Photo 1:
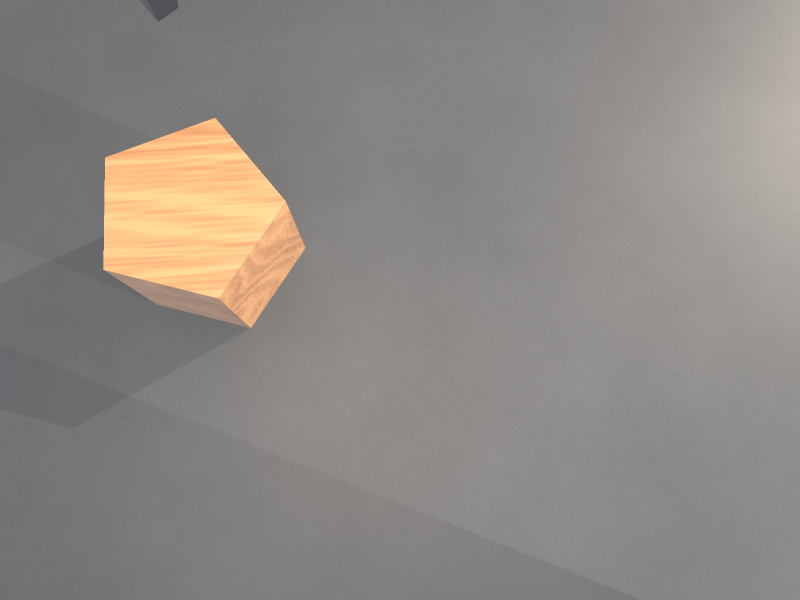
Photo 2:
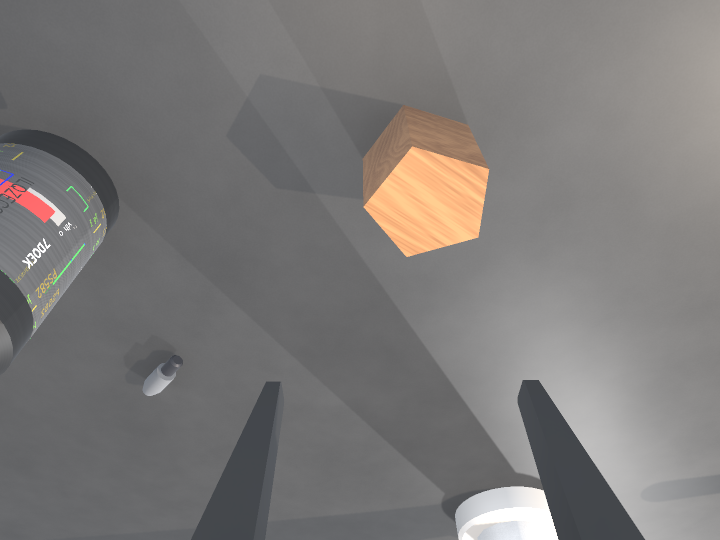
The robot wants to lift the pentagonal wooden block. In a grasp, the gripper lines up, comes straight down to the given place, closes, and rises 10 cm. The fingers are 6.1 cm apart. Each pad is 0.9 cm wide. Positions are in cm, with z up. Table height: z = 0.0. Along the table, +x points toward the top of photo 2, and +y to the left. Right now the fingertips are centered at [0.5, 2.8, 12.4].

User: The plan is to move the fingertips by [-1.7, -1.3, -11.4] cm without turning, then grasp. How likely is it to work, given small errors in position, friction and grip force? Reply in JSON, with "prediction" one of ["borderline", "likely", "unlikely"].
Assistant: {"prediction": "unlikely"}

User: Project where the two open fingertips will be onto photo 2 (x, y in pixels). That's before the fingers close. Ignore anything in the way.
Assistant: [343, 216] and [474, 215]

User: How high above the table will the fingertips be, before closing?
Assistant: 1.0 cm
